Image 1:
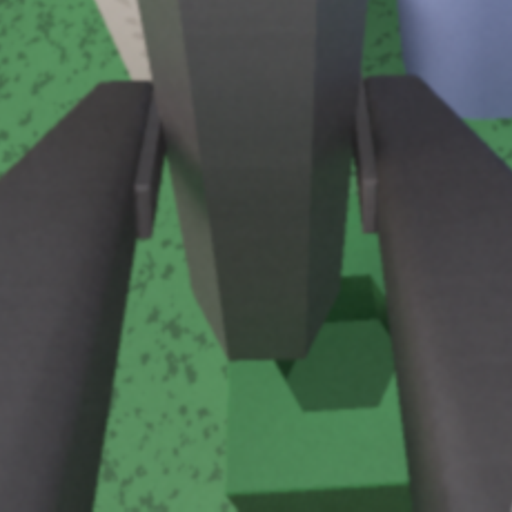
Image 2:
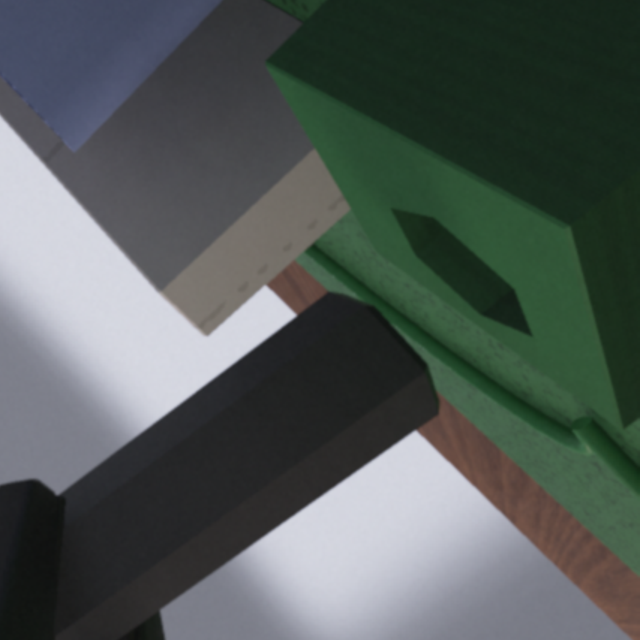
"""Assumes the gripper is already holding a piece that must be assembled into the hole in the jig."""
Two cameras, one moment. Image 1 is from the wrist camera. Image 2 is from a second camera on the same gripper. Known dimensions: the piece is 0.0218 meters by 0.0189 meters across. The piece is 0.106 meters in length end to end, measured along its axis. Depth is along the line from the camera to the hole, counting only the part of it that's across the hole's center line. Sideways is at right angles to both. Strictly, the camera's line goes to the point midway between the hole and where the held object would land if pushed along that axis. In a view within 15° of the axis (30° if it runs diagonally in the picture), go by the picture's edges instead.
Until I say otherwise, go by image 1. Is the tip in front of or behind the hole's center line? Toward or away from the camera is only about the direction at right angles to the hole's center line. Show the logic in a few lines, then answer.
Image 1: tip at (266, 295), hole at (337, 340)
Image 2: tip at (389, 345), hole at (459, 270)
Let g be the gap along the axis, d the offset away from image 1's camera, and s the offset to the right in image 1
s ≈ -7.8 mm
In image 1 it looks 9.0 mm out along the axis: 0.3 g + 0.95 d + 0.07 s = 9.0
In image 2 it looks 12.4 mm out along the axis: 0.97 g + 0.18 d - 0.14 s = 12.4
Solving: g = 10.4 mm, d = 6.8 mm
So: Behind

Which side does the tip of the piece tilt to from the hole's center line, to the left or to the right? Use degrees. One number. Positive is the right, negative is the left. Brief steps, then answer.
Tip at (266, 295)
50 mm back along its center line: (259, 143)
If it were straight, that would be at (207, 145)
The difference has a component of 50.6 px to the right
At about 8.83 px/mm, that's 50.6 / 8.83 = 5.7 mm
Its rear end leans asin(5.7 / 50) = 7° that way, so its tip points to the left
So: -7
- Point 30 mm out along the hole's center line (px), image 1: (317, 270)
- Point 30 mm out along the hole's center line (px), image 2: (264, 432)
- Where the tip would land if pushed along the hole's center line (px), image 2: (454, 292)
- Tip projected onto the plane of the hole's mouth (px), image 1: (275, 318)

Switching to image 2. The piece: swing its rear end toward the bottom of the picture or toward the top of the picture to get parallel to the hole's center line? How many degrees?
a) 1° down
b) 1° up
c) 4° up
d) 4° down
d

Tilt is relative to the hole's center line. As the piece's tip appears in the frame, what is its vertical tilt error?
Tip tilted down

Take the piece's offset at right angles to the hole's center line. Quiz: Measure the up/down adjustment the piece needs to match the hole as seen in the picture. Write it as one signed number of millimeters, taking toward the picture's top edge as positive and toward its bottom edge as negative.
+1.7 mm

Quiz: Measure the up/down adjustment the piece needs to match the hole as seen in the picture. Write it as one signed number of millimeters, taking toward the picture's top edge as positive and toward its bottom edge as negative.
+1.7 mm
